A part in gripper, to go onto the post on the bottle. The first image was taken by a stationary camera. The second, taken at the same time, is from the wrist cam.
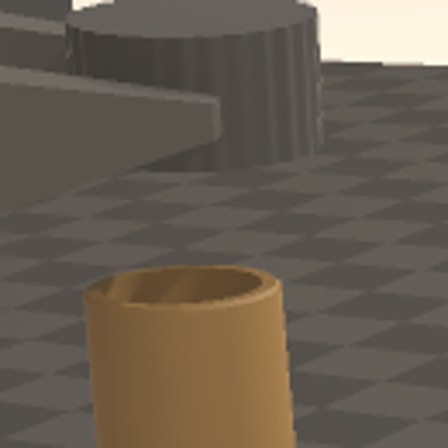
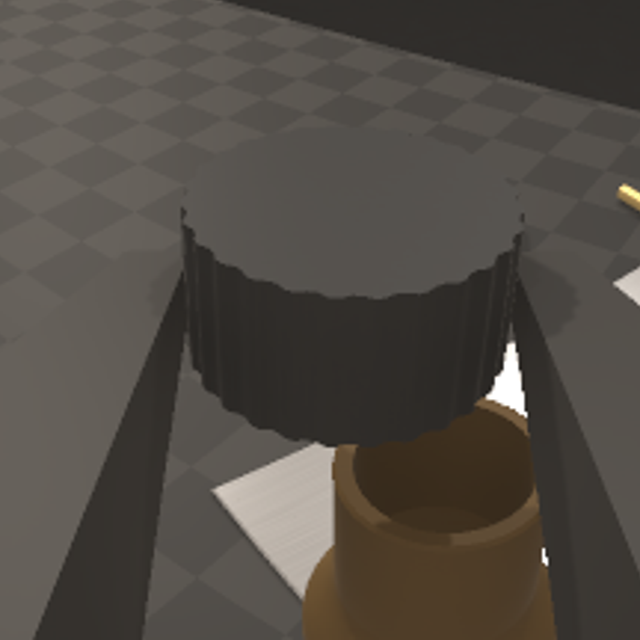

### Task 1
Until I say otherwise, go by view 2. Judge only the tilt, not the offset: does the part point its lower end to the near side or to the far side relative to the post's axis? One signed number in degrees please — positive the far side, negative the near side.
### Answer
-2

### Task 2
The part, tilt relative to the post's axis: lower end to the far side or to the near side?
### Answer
near side

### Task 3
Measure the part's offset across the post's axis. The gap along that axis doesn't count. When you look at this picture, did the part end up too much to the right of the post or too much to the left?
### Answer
left

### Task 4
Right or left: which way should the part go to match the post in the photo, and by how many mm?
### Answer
Right, 10.2 mm

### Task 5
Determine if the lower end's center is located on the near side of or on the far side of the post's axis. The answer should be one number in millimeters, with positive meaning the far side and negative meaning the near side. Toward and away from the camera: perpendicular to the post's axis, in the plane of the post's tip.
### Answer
+2.6

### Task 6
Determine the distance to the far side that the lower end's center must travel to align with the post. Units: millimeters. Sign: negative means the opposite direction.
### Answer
-2.6

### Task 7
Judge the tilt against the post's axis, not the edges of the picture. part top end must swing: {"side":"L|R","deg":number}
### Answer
{"side":"L","deg":2}
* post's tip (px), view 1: x=181, y=285
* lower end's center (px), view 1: x=197, y=144
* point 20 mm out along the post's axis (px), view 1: x=166, y=116
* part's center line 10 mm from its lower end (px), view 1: x=192, y=62
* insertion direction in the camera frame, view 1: [0.09, 1.00, 0.03]
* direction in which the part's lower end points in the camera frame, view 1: [0.06, 1.00, 0.07]
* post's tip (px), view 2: x=446, y=463
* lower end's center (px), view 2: x=347, y=339
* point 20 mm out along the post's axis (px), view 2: x=458, y=316
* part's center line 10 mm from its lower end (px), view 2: x=350, y=253
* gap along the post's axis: 14.6 mm
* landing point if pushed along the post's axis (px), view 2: x=347, y=442
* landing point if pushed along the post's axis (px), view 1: x=207, y=265
